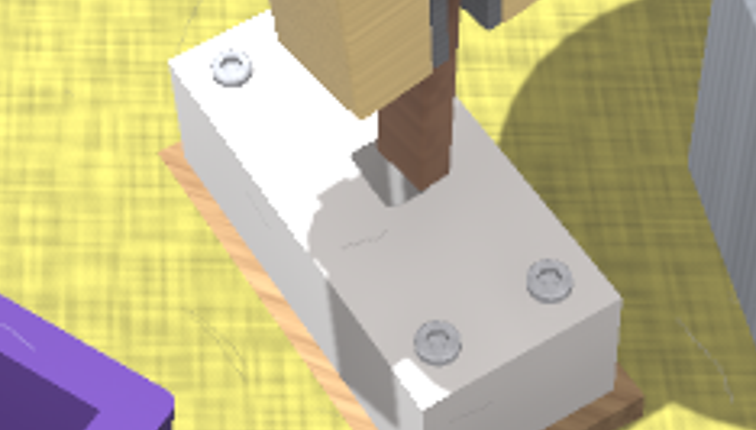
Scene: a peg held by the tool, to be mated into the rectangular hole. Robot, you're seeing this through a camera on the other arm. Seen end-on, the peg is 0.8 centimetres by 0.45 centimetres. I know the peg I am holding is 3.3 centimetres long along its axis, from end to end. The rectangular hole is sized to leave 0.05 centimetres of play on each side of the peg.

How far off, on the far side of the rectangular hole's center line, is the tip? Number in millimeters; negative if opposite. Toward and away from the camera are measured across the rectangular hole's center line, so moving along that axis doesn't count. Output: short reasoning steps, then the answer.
Tip at (412, 159), rectangular hole at (388, 169)
Gap along the axis ≈ 3.9 mm
Pushed straight in, it lands at (413, 178)
Its miss has a component of 10.2 px closer to the camera
Scale that way ≈ 7.4 px/mm
Offset = 10.2 / 7.4 = 1.4 mm
Answer: -1.4
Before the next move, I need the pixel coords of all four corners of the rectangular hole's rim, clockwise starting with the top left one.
(347, 152), (387, 131), (431, 186), (389, 208)
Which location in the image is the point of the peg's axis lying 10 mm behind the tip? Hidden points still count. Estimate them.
(415, 104)
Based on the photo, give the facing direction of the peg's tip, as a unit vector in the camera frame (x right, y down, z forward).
[0.08, 0.63, 0.77]
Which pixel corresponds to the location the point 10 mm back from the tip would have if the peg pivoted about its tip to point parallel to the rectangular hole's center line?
(410, 106)
